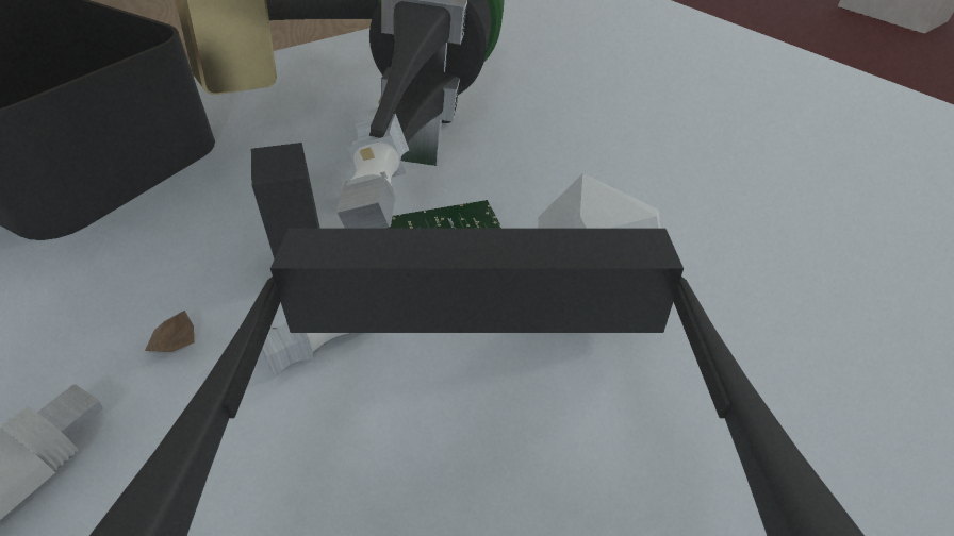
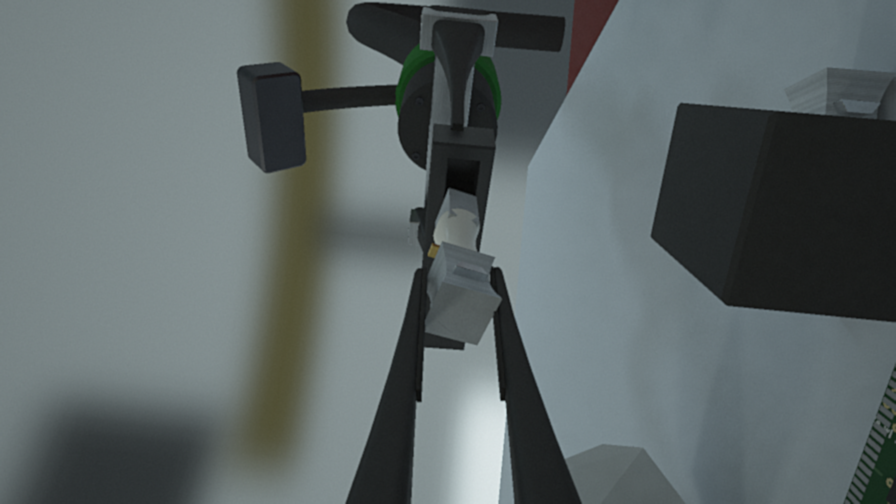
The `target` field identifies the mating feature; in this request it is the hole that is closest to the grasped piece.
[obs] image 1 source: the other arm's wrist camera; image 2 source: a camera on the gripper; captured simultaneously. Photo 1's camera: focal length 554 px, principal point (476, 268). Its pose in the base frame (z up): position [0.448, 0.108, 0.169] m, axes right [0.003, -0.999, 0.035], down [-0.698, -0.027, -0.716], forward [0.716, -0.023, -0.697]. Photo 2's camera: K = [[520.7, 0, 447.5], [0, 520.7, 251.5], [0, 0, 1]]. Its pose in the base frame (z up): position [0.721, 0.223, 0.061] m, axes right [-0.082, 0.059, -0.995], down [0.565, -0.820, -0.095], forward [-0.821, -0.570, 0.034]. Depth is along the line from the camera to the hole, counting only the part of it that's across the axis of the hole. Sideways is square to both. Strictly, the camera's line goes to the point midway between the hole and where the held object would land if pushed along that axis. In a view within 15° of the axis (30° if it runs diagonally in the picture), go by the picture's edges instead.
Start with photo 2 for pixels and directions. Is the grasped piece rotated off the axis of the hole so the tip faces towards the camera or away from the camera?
Away
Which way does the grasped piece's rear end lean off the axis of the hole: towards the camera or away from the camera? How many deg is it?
Towards, 2 degrees
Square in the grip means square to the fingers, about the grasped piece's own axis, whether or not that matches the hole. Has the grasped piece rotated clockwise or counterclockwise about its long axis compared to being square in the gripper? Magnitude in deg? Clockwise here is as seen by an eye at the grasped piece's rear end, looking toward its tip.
Clockwise, 21 degrees
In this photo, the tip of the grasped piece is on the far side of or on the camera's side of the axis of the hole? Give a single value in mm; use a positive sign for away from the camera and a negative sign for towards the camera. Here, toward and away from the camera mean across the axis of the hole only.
2
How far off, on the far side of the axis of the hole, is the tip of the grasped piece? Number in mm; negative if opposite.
2
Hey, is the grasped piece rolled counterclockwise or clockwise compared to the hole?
Clockwise
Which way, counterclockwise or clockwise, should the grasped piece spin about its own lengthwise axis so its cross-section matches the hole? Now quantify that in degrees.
Counterclockwise, 14 degrees
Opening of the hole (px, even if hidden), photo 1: (346, 260)
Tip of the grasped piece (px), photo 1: (363, 219)
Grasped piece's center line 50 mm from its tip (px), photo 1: (381, 142)
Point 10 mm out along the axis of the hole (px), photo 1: (352, 238)
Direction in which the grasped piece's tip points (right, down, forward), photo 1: [0.03, 0.63, -0.78]
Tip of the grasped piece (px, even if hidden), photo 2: (455, 208)
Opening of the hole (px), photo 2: (462, 179)
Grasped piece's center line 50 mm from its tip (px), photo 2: (460, 305)
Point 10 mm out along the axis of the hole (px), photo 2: (462, 193)
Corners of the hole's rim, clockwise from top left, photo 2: (448, 158), (480, 161), (475, 200), (444, 197)
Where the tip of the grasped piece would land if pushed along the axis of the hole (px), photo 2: (455, 185)
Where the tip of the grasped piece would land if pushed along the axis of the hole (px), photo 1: (353, 254)
